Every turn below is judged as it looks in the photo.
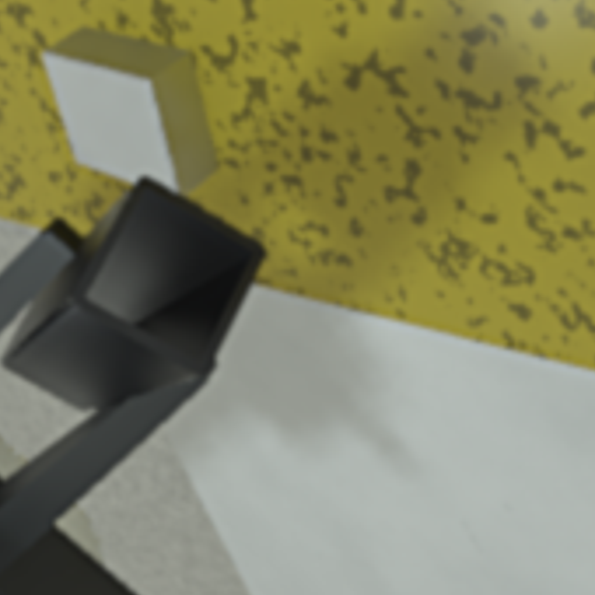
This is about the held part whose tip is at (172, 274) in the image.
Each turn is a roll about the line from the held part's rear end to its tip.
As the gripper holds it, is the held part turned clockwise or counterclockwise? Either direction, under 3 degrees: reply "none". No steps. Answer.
counterclockwise
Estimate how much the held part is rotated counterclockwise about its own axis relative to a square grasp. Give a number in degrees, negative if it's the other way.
12.8
